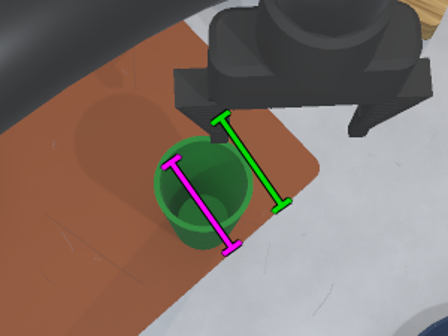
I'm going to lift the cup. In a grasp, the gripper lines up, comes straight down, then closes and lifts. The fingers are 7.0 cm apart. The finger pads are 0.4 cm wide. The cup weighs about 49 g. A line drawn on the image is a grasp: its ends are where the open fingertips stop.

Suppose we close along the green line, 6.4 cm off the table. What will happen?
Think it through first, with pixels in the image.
Open fingertips: [220, 117] and [281, 205]
Way in: clear.
Between the pads: nothing. They close 0.6 cm to the side of it.
Answer: The fingers miss it, and close on air.
